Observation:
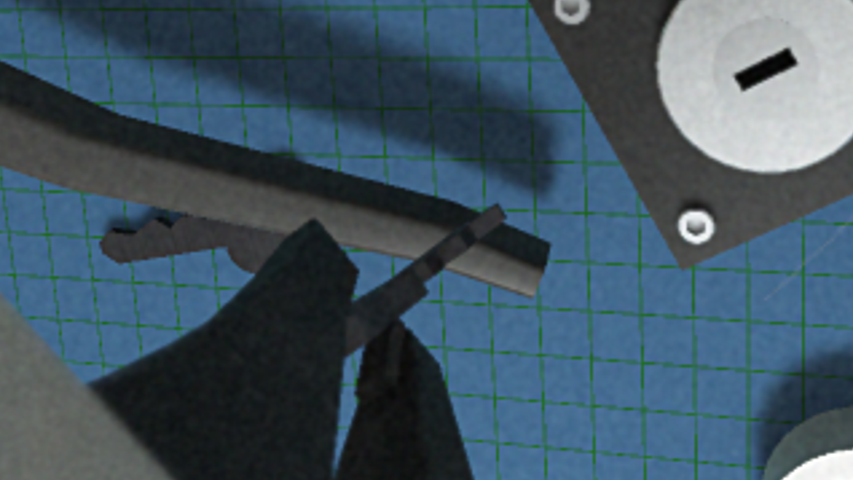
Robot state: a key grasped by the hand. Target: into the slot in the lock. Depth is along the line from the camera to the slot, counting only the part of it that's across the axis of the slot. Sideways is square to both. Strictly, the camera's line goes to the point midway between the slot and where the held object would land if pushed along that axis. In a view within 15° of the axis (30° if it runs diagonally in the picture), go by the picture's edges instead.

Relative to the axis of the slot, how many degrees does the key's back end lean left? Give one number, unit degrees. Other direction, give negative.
12

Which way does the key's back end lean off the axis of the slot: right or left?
Left

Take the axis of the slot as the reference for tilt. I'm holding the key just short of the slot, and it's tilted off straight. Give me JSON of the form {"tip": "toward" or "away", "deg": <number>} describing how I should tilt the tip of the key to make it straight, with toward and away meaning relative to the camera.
{"tip": "away", "deg": 12}

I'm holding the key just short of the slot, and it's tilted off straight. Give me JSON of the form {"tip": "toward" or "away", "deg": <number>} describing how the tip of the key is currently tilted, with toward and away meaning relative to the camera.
{"tip": "toward", "deg": 12}

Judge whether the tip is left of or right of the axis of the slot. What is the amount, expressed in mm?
23.1 mm left

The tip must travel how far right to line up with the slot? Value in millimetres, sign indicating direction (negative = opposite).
23.1

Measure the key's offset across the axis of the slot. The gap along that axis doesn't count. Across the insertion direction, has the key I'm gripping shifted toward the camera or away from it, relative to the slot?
It has shifted away from the camera.

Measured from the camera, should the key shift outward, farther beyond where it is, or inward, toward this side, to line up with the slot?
Inward

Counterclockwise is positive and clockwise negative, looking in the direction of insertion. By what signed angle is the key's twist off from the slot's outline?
+6°

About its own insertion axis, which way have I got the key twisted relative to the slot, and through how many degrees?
Counterclockwise, through 6 degrees.

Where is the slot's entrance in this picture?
[765, 69]

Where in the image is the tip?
[496, 213]

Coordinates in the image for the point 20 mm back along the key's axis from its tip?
[421, 270]

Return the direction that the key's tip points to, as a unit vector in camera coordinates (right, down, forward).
[0.53, -0.29, 0.80]

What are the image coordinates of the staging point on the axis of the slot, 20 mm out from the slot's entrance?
[758, 105]

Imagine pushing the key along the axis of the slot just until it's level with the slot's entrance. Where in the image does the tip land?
[500, 207]
